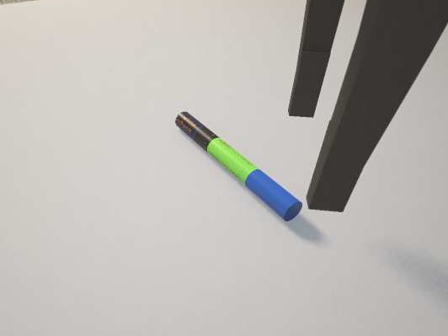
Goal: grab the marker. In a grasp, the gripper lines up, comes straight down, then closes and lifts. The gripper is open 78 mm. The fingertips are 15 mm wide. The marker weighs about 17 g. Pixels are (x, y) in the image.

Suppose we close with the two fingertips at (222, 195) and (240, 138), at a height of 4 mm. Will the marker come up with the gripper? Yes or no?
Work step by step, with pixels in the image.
Way in: clear.
The fingers overlap it by 12 mm from their tips.
Width at the pads: 34 mm
Once gripped, the pads press on it head-on.
Weight: about 17 g
Center of mass: (229, 158), 4 mm horizontally from the middle of where it's gripped
The pads can hold that.
Answer: Yes
